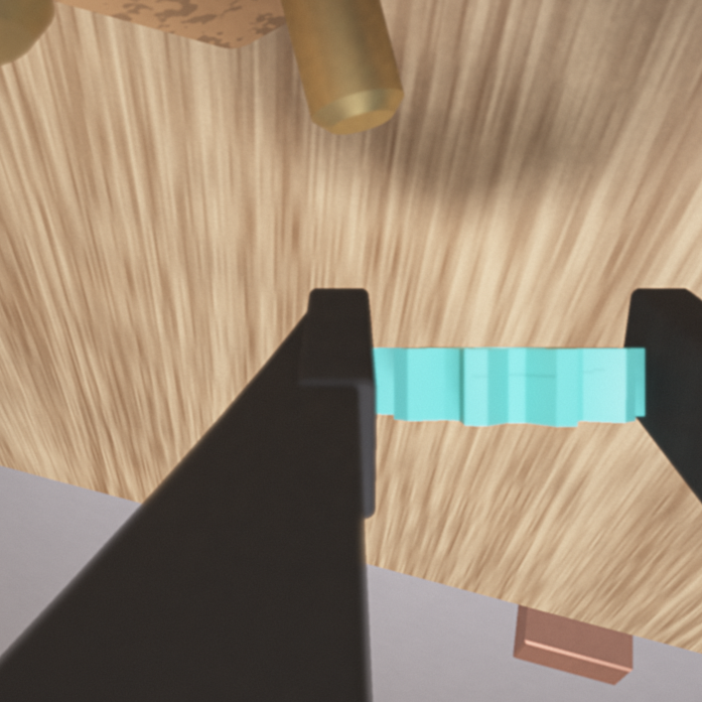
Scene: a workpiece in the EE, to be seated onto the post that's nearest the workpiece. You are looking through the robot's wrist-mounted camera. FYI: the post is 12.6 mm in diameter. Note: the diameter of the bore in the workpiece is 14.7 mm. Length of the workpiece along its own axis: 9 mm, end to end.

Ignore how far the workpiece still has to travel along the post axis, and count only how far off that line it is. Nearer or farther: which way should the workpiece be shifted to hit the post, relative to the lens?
Nearer

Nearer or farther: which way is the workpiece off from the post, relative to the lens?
Farther

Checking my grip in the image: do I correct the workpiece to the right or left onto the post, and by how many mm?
Left, 11.0 mm

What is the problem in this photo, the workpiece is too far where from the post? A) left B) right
B

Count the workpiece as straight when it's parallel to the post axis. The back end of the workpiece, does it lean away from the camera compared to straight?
No

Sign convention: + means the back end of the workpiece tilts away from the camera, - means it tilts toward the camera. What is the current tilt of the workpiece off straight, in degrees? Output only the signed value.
-2

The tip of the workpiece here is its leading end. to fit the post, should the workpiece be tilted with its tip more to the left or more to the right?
left

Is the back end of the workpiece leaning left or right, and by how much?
Left, 14°

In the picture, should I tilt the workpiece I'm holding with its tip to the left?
Yes
